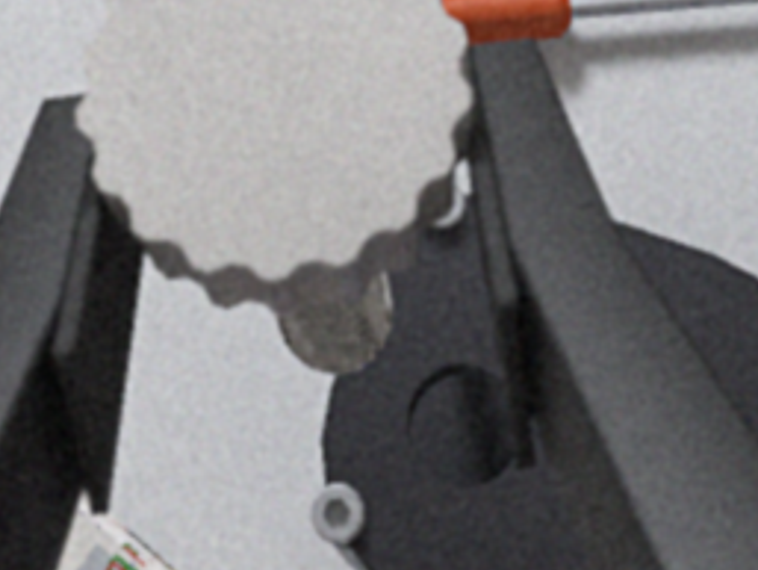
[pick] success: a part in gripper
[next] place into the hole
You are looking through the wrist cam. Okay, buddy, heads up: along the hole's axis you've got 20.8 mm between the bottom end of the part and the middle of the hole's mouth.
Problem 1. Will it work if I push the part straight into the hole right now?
Not yet. Swing the part's tail end 2 degrees down in the image, pivoting on its tip. Move the part 12.5 mm right and 7.1 mm down in the image. Then slide it straight in.
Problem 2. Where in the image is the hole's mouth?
x=463, y=424
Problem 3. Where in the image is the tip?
x=334, y=317
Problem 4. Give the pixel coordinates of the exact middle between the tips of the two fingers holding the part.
x=297, y=138
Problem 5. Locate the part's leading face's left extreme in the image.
x=280, y=318
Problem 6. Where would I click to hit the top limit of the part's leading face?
x=334, y=261
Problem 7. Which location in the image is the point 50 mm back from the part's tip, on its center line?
x=289, y=143
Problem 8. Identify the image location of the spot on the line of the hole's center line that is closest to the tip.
x=458, y=387
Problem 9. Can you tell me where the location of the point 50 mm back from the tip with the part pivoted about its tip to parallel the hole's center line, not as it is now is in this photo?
x=276, y=170
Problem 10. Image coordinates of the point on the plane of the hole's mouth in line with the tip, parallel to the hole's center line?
x=351, y=358
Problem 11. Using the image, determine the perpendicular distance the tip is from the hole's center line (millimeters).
14.4 mm
